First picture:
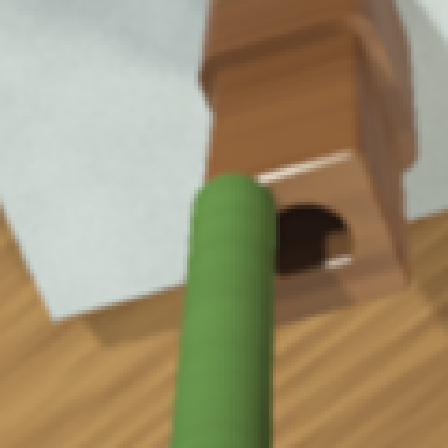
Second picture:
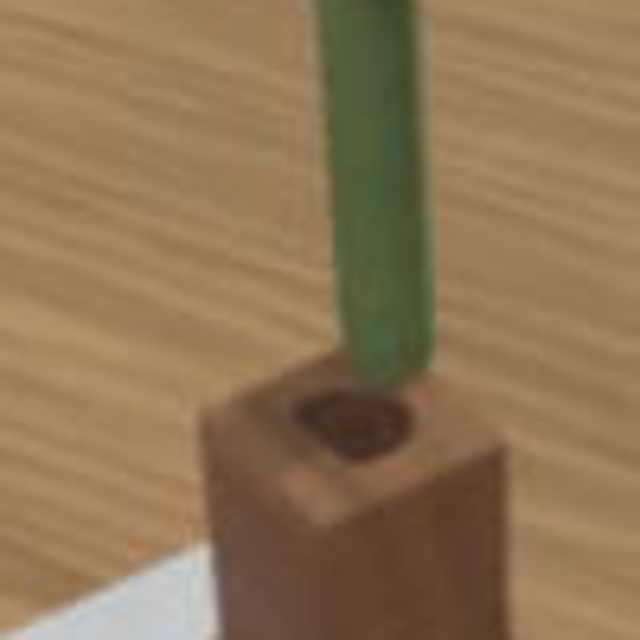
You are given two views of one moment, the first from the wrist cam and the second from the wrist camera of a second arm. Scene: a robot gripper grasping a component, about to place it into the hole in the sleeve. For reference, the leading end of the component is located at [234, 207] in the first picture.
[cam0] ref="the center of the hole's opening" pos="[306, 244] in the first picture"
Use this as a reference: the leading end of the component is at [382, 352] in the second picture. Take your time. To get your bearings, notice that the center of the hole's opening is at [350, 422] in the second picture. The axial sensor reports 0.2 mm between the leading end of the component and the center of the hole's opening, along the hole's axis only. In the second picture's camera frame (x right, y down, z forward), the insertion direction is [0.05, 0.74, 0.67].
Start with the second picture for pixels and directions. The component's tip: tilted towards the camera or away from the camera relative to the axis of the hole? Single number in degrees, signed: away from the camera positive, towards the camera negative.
1
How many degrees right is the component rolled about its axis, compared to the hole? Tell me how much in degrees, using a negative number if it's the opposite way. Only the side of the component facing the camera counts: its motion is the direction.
-18
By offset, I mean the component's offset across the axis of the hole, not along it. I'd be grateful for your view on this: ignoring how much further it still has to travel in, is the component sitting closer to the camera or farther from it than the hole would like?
farther
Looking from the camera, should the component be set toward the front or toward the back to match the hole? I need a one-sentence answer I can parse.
It should be set toward the front.
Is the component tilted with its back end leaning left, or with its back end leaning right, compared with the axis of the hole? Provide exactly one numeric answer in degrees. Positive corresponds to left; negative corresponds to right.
1
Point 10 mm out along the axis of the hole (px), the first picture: [305, 307]
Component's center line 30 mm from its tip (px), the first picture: [222, 418]
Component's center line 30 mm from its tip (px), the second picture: [360, 11]
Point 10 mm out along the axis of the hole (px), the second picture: [344, 311]
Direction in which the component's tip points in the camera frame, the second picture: [0.06, 0.73, 0.68]
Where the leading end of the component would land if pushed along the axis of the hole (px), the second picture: [382, 355]
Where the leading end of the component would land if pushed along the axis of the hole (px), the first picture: [234, 205]
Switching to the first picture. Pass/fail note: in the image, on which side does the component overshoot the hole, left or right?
Left
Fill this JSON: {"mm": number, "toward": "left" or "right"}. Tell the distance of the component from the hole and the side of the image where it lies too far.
{"mm": 7.3, "toward": "left"}
